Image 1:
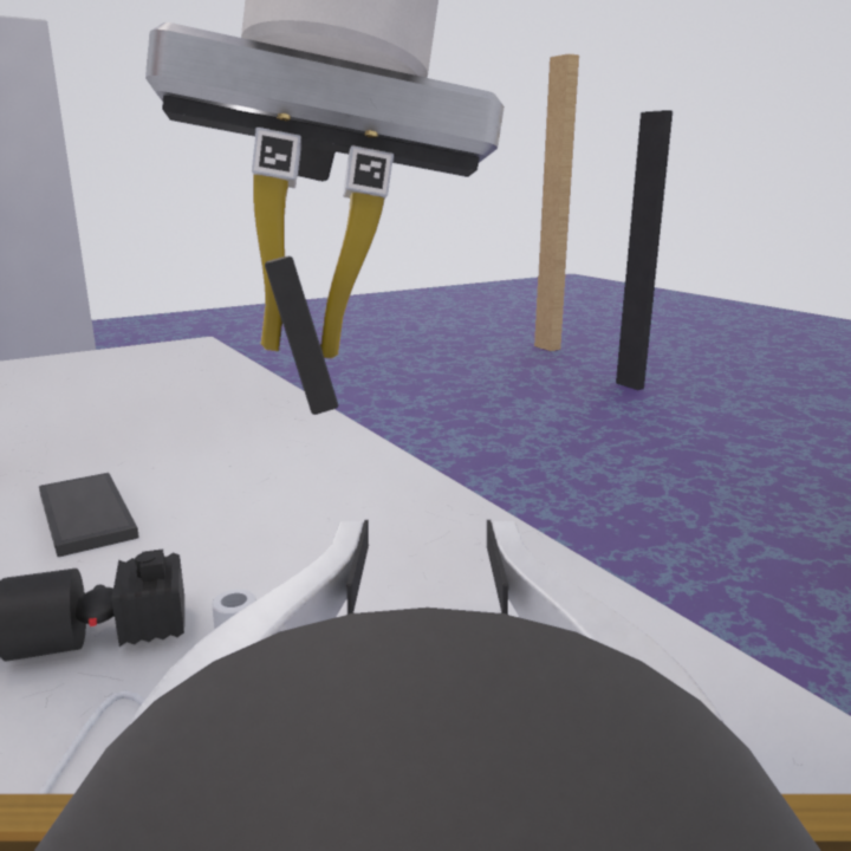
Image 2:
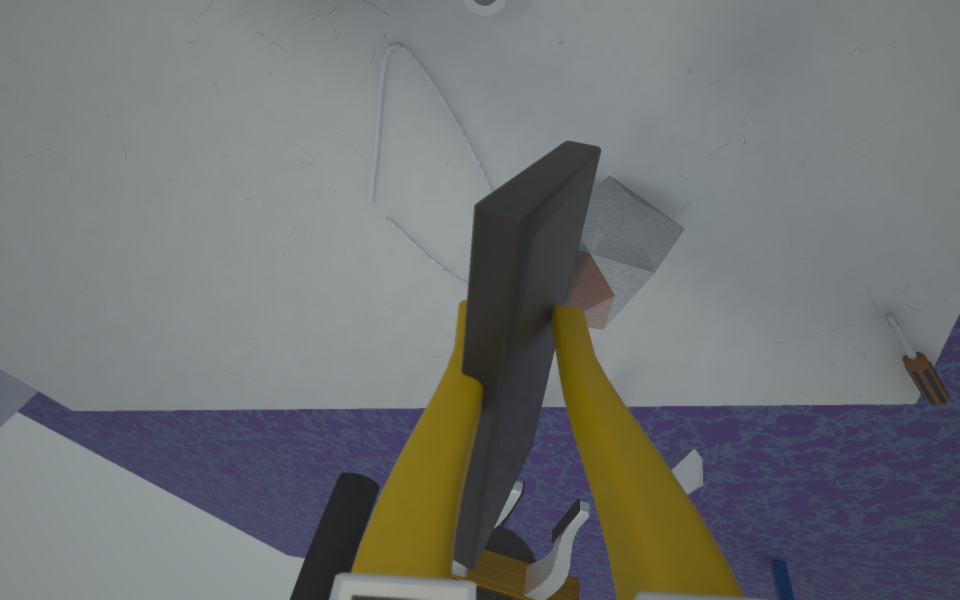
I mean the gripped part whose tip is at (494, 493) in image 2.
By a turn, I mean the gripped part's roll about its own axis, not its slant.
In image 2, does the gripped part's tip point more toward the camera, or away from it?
away

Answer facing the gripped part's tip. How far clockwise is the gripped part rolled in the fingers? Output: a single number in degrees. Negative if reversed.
-24

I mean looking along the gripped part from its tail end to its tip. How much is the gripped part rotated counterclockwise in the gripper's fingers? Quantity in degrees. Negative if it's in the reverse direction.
-24

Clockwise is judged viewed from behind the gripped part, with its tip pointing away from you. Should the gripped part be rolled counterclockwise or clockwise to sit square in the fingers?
counterclockwise

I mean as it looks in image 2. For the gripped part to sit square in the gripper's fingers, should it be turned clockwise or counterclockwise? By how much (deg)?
counterclockwise, 24°
